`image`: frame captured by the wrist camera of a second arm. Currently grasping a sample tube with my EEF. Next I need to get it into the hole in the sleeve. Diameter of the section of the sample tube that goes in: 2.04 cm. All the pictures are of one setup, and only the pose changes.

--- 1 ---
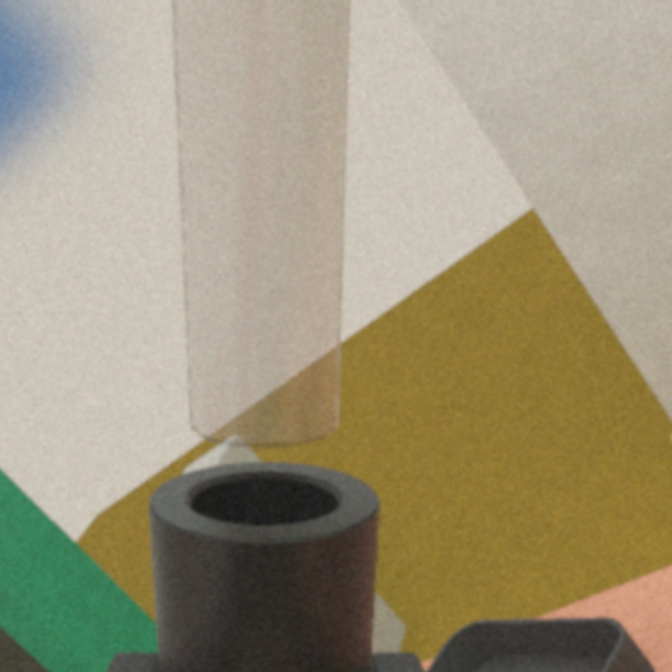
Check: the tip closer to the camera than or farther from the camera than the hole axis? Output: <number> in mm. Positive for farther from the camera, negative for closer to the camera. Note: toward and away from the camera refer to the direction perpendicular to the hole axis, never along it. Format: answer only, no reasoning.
0.0
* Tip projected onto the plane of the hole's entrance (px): (264, 496)

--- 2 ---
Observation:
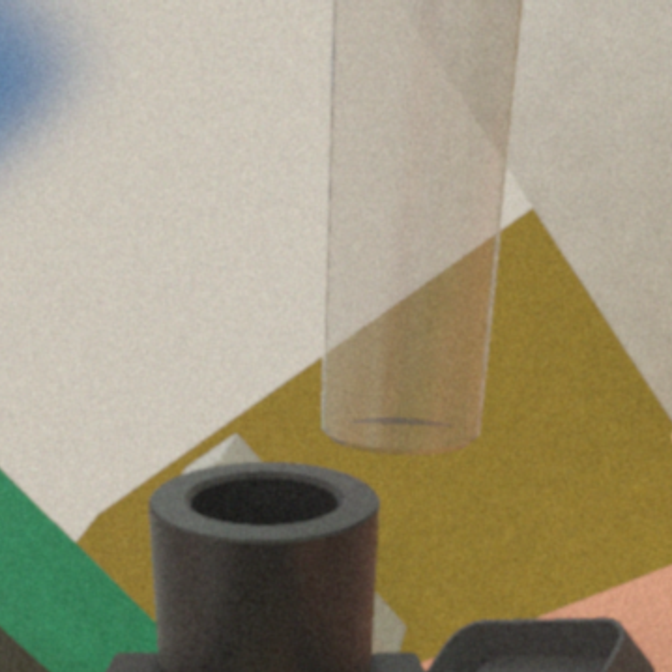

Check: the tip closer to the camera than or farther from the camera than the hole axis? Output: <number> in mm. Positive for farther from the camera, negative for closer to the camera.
-5.2
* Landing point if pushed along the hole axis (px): (394, 512)

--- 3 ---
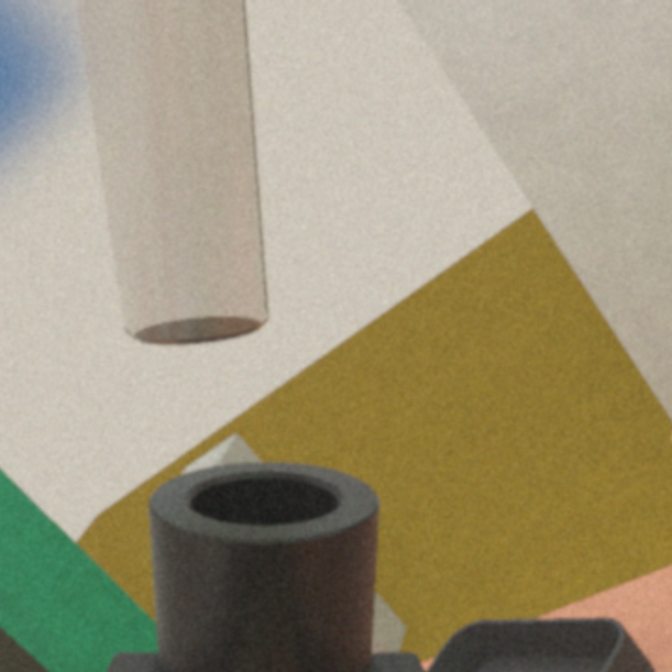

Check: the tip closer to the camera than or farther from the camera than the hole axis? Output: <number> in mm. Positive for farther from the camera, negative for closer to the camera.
9.3
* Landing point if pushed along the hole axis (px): (203, 476)

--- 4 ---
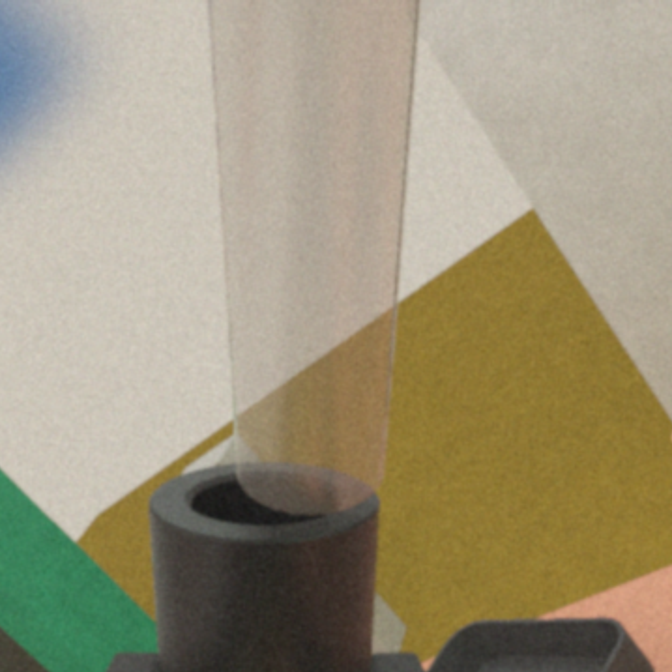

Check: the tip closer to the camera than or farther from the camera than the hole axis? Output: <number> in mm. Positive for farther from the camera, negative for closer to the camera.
-1.0
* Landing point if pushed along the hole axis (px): (309, 498)

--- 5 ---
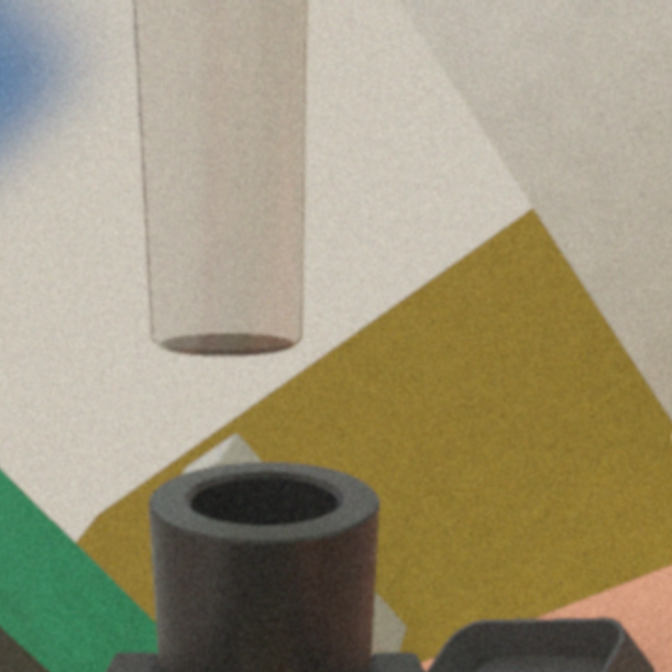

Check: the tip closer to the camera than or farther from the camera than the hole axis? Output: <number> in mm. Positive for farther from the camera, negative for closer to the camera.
2.0
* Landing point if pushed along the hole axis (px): (230, 491)

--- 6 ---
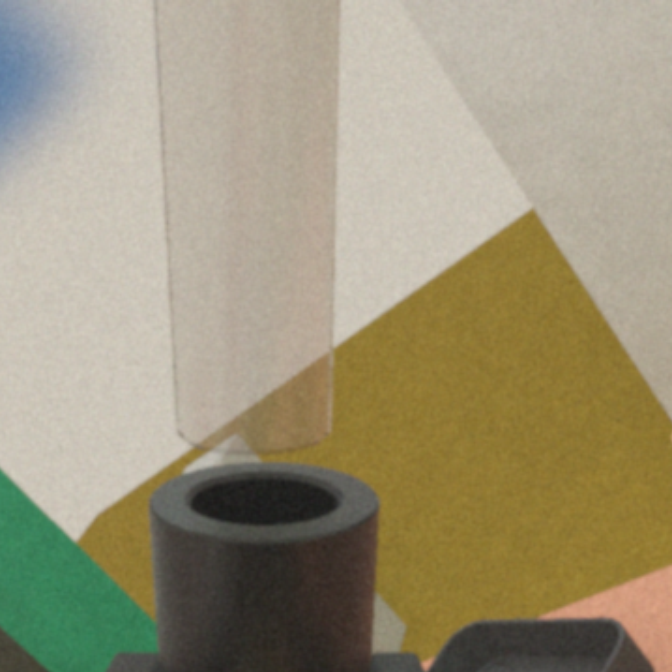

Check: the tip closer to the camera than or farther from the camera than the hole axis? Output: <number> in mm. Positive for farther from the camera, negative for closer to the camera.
-5.1
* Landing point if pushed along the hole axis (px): (254, 509)

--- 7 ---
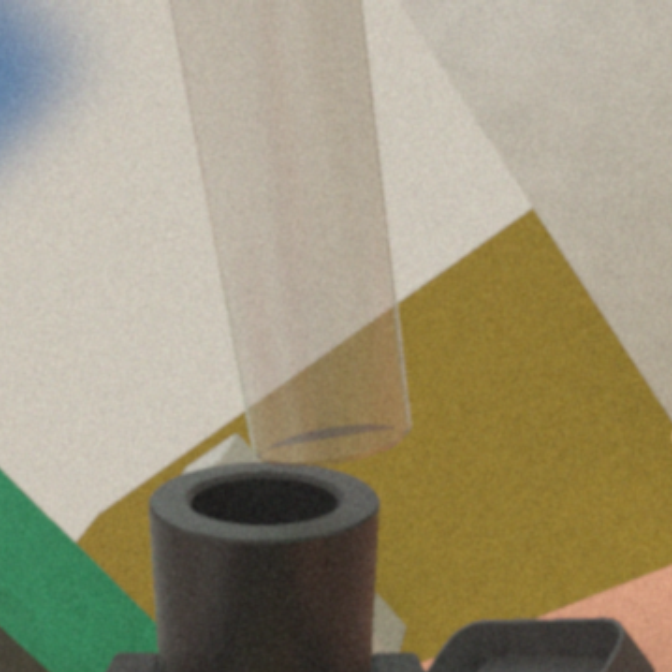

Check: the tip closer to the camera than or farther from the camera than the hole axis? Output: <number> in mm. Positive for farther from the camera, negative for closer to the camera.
-8.5
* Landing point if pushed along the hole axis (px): (330, 518)

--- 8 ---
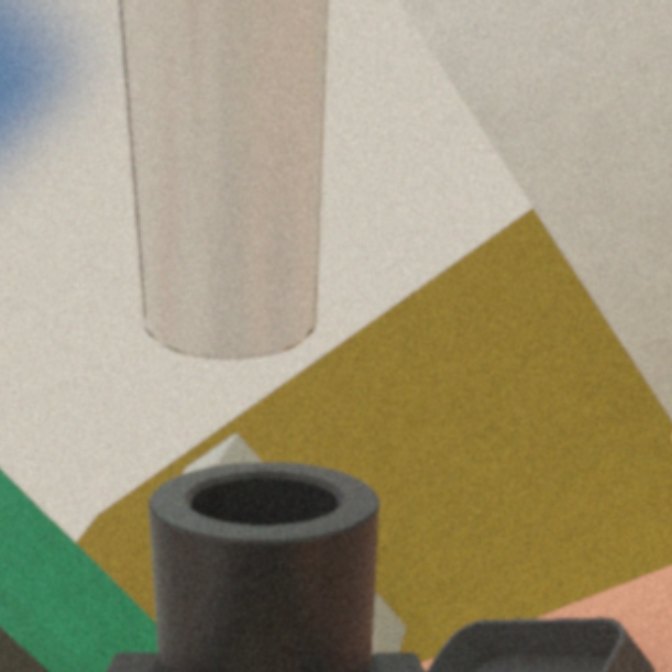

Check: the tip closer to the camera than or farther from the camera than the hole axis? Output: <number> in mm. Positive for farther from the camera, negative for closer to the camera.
-11.5
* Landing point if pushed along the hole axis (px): (234, 526)
